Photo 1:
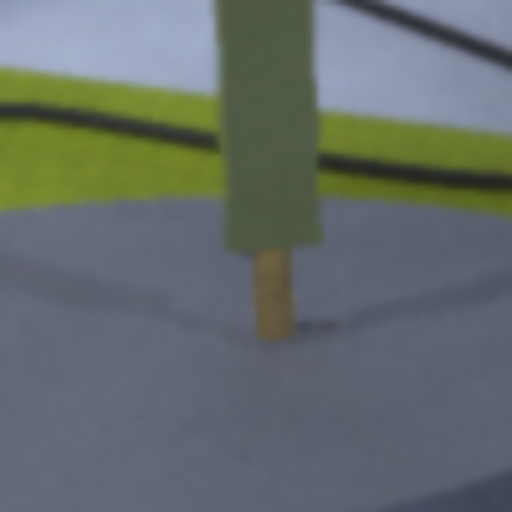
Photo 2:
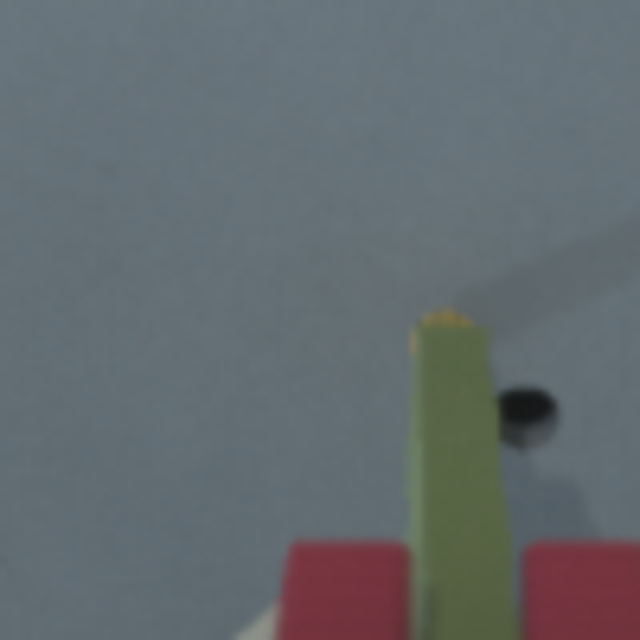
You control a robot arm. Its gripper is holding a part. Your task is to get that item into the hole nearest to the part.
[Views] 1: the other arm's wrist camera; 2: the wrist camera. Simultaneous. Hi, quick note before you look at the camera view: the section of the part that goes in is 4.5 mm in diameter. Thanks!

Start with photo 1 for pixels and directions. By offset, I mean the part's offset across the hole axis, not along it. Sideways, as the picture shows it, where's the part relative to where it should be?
Too far left

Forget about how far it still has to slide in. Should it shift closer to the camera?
No

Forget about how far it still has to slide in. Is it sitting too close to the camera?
Yes

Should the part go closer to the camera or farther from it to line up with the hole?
Farther

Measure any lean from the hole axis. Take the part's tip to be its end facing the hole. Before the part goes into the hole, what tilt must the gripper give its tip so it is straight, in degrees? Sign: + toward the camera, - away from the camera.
-2°

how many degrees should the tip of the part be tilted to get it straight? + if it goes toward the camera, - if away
-2°

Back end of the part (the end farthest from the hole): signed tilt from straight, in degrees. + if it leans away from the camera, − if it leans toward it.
2°
